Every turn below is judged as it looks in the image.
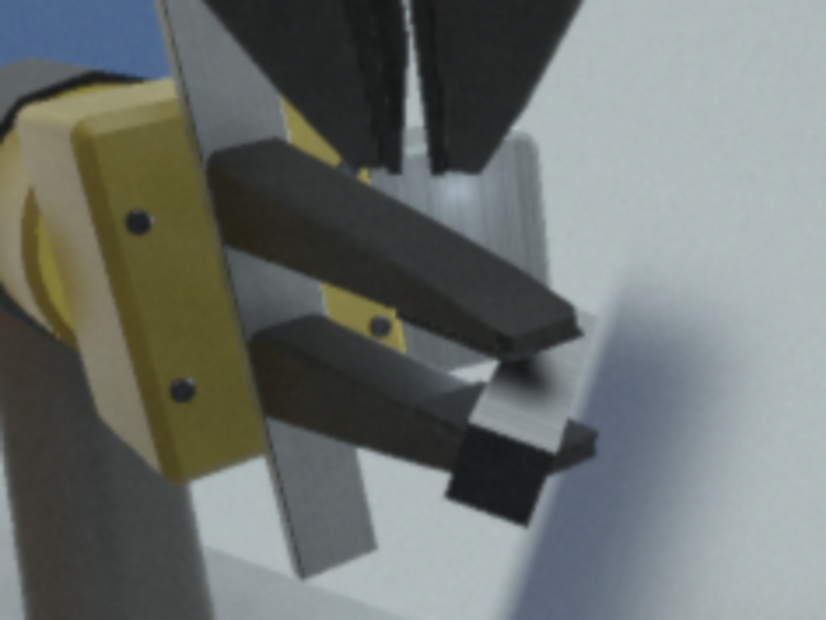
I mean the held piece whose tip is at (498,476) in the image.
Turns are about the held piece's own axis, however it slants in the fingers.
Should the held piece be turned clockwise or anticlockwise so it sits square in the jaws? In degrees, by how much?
27 degrees anticlockwise
